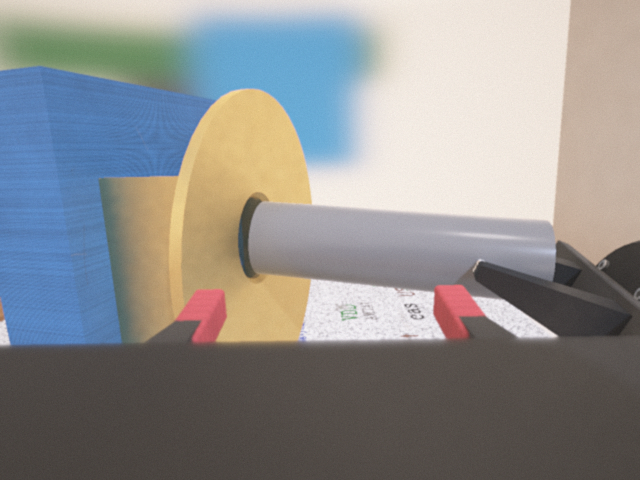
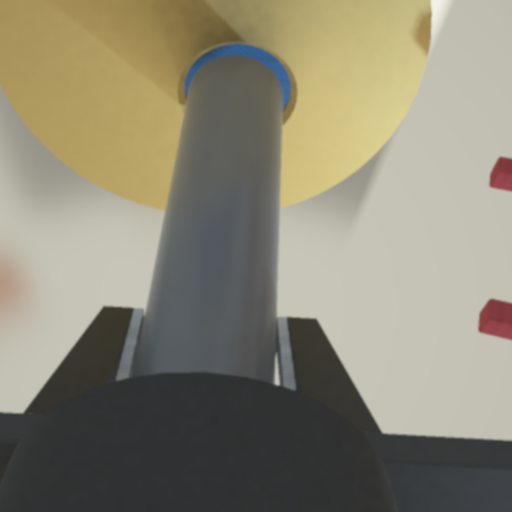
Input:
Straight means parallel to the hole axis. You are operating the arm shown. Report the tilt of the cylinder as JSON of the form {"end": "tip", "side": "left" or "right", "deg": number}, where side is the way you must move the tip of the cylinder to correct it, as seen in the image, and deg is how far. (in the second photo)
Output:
{"end": "tip", "side": "left", "deg": 2}
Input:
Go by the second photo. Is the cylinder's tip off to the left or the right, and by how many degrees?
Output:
The right, 2°
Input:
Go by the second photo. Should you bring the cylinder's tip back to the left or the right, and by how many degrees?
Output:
The left, 2°
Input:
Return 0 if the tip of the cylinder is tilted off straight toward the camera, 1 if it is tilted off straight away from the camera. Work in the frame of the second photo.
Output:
1
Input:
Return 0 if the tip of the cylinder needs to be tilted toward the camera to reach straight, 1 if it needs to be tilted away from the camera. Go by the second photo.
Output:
0
